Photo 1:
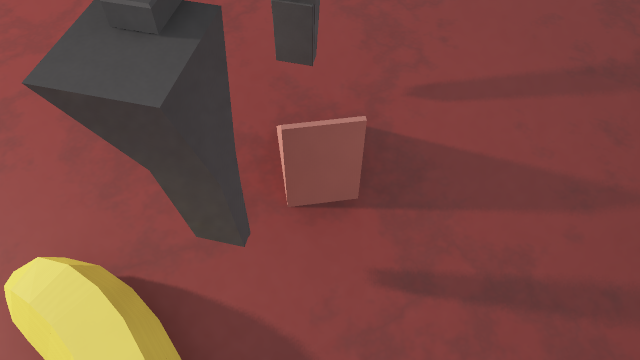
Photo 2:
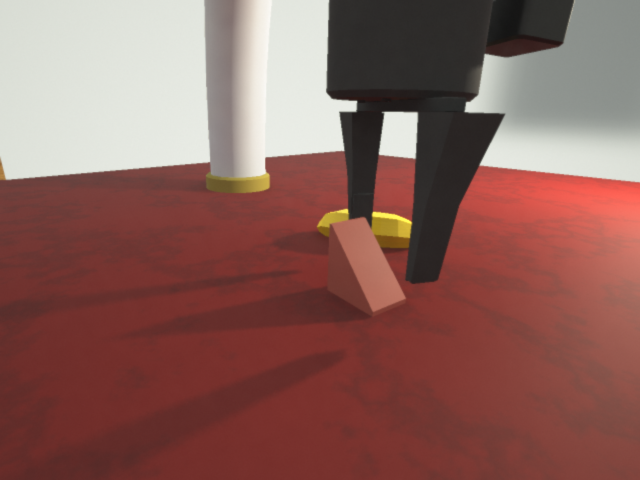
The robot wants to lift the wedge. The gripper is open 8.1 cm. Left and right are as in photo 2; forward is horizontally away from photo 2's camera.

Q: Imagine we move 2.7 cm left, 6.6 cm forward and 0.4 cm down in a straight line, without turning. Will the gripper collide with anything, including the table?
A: Yes.
